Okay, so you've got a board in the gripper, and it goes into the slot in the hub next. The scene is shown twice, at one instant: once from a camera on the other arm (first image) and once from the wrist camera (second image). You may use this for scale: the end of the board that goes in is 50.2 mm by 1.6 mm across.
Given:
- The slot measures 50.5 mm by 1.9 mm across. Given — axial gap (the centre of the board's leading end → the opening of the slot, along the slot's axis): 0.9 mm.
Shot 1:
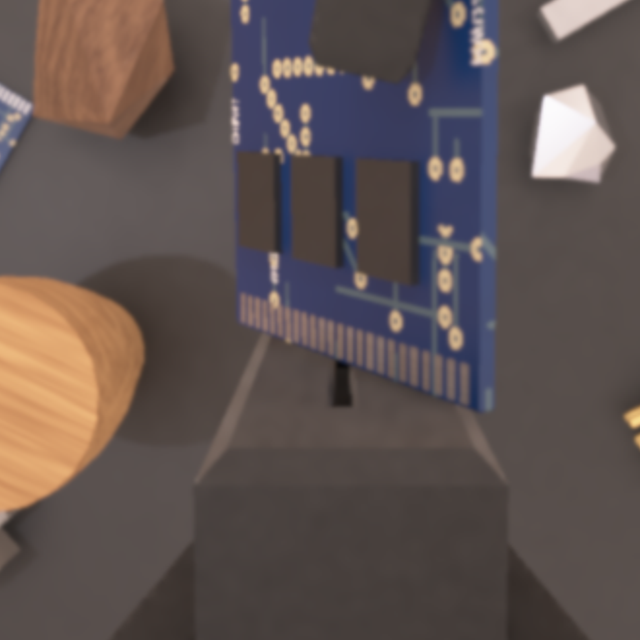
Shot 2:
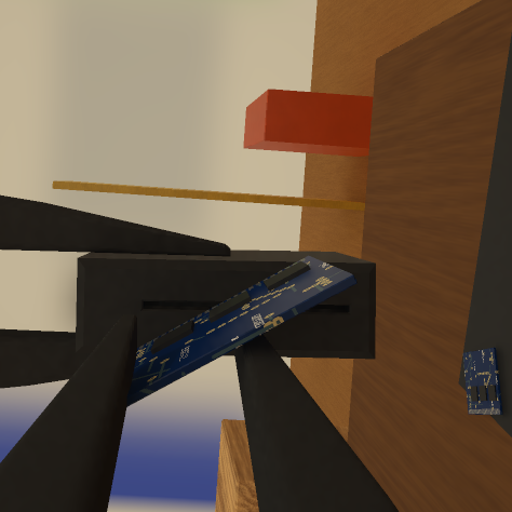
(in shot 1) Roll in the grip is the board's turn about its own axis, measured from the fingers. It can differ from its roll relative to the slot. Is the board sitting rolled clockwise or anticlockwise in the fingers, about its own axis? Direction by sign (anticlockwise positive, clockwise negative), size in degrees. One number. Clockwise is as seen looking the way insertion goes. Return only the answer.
30

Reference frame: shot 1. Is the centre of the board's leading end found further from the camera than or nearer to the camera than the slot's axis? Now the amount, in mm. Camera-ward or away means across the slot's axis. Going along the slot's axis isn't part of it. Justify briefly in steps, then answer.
Leading end at (342, 359), slot at (342, 356)
Gap along the axis ≈ 0.9 mm
Pushed straight in, it lands at (342, 367)
Its miss has a component of 11.1 px nearer to the camera
Scale that way ≈ 1.66 px/mm
Offset = 11.1 / 1.66 = 6.7 mm
=> 6.7 mm nearer

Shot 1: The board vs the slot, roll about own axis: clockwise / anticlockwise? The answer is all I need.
Anticlockwise

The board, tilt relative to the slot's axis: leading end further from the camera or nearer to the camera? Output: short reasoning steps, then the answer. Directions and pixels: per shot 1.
If it were straight, the board would be seen about 80° from end-on
It's seen about 78° from end-on
Its back end leans 80 - 78 = 2° nearer to the camera, so its leading end points further from the camera
=> Further
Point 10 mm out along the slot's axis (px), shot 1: (342, 267)
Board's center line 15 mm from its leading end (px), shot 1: (341, 217)
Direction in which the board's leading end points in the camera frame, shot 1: [0.01, 0.99, 0.14]
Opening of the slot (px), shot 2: (246, 307)
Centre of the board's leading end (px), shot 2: (219, 307)
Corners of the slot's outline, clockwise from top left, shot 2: (144, 301), (348, 305), (348, 313), (144, 309)
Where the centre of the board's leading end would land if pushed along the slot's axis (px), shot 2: (218, 307)
